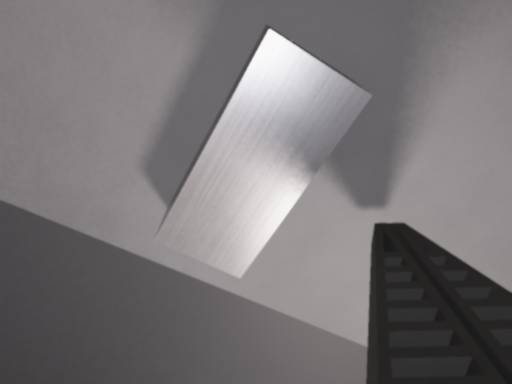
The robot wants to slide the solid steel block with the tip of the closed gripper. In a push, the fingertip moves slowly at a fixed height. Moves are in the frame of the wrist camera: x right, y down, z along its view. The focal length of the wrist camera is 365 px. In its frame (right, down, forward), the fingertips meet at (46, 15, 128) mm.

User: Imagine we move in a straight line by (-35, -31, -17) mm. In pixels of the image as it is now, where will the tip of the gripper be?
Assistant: (290, 136)

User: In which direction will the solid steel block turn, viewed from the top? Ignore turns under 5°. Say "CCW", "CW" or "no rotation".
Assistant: CCW

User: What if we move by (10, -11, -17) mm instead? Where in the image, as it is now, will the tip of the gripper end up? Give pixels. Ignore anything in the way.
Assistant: (439, 202)
